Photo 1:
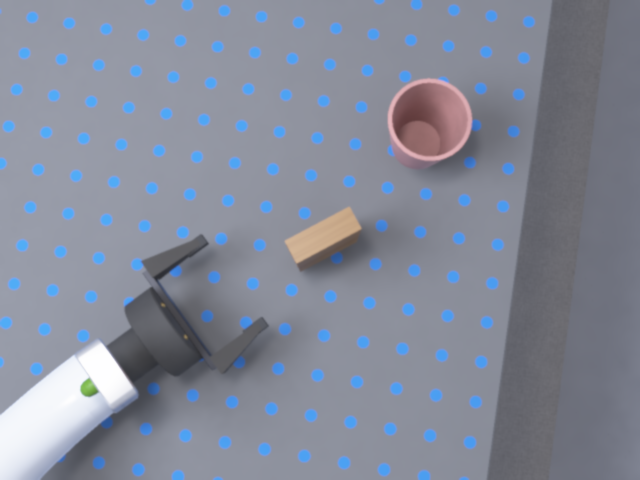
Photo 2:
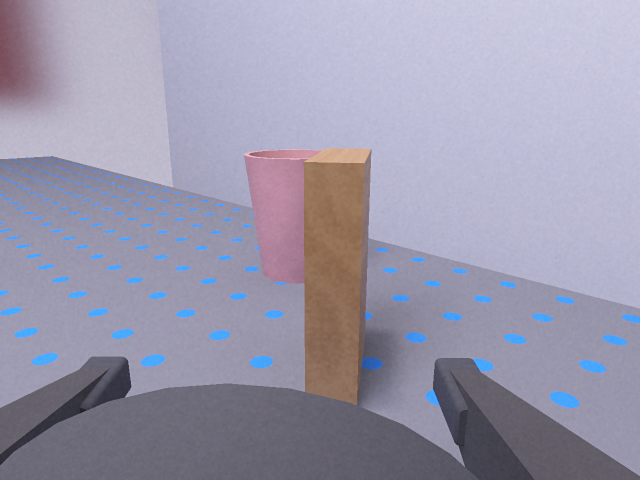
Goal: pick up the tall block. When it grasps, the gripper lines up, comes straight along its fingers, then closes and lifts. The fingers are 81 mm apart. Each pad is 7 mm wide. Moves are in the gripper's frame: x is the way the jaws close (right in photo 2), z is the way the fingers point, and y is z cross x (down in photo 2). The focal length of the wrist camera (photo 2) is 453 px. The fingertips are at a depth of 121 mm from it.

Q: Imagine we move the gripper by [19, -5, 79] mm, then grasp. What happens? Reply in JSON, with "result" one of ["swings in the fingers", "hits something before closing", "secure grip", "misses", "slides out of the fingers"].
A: {"result": "secure grip"}
